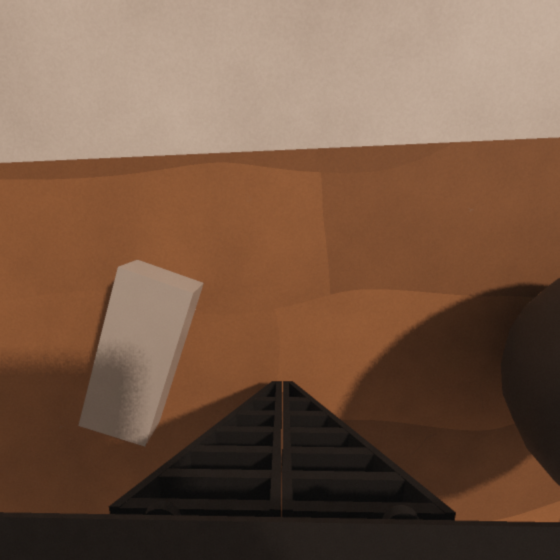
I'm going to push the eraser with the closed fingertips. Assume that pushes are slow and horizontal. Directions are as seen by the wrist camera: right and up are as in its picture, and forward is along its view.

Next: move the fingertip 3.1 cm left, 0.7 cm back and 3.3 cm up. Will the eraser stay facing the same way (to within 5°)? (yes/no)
no

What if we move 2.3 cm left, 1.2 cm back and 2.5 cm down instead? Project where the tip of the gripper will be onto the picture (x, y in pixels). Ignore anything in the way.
(196, 510)

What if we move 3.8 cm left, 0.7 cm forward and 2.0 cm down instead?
(167, 452)
